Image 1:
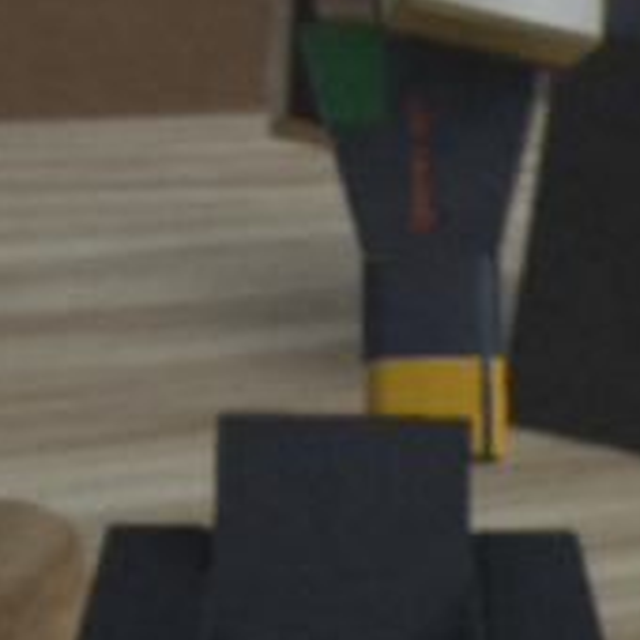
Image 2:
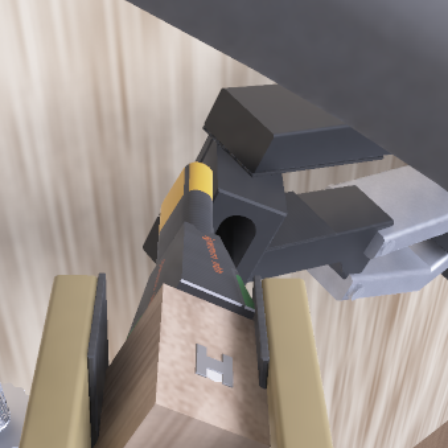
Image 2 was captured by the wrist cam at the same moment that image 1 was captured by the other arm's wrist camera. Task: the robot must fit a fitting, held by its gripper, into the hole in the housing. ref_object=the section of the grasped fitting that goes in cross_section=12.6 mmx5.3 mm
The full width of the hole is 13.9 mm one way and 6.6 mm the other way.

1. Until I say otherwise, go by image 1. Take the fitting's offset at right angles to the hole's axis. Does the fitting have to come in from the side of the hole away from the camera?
Yes

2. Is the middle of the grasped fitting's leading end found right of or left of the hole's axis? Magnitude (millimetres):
Right, 8 mm

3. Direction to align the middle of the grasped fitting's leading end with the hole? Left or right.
Left

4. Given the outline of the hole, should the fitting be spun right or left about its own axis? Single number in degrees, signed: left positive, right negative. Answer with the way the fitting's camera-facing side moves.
-4

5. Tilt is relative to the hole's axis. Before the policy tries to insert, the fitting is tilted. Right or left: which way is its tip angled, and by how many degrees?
Right, 2 degrees

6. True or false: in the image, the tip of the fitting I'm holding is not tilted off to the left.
True

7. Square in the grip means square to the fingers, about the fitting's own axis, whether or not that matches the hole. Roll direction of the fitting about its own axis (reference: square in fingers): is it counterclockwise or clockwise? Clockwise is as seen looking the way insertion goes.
Clockwise

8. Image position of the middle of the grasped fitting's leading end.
[434, 460]

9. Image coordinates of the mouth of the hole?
[343, 432]

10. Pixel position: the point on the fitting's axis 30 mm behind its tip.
[428, 138]

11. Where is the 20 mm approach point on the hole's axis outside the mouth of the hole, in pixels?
[347, 202]

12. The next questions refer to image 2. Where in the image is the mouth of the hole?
[228, 246]

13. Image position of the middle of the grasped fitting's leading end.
[186, 190]

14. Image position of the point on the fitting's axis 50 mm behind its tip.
[177, 413]

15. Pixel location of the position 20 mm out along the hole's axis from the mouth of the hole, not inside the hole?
[231, 321]

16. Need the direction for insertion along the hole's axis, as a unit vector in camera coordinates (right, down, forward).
[0.00, -0.54, 0.84]

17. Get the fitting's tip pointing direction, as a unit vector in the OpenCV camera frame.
[0.01, -0.56, 0.83]

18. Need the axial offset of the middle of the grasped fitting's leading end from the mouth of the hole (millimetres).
0 mm

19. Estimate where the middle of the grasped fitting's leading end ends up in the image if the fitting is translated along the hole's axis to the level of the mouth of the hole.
[186, 189]

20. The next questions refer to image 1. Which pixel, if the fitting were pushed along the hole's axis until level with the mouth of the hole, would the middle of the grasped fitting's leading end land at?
[434, 463]
